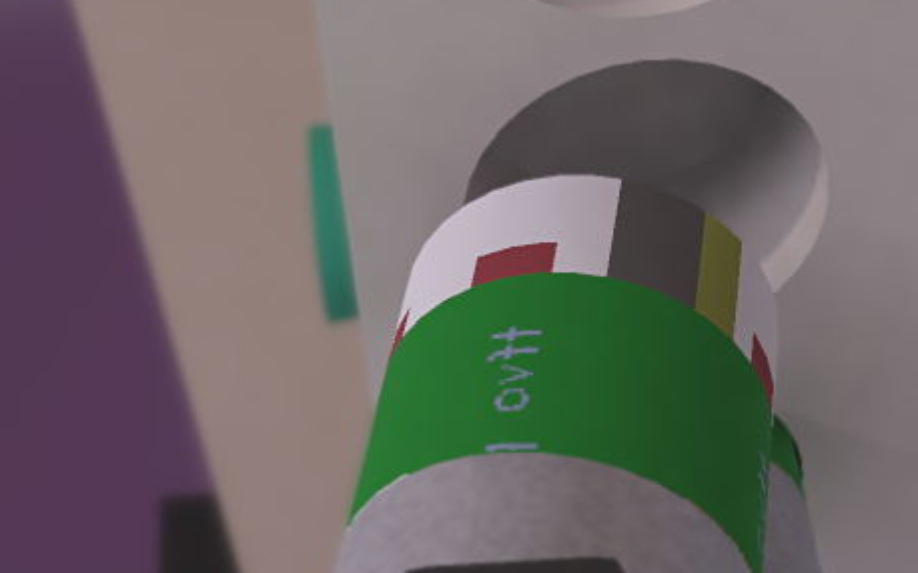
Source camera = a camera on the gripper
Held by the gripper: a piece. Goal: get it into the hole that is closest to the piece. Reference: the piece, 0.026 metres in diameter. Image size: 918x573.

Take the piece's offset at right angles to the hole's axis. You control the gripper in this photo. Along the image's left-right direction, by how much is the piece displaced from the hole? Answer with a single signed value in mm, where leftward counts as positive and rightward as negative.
+5.0 mm
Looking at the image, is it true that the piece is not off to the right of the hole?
Yes
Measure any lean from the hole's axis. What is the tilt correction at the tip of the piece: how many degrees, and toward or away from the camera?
3° toward the camera
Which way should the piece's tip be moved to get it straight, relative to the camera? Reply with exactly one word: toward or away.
toward
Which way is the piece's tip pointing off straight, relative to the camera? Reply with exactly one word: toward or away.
away
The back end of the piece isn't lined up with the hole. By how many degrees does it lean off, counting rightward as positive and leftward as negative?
-11°
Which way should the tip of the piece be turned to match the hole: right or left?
Left
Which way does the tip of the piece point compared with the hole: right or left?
Right
